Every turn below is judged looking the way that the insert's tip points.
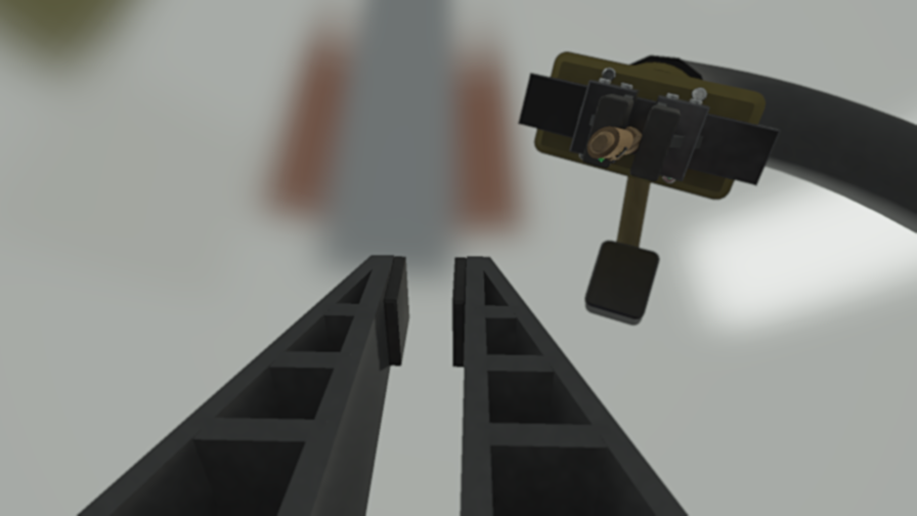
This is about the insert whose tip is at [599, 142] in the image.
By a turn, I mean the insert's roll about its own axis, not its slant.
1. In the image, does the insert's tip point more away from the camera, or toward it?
Toward
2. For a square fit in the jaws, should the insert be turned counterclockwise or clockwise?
Clockwise
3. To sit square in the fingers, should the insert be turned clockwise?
Yes
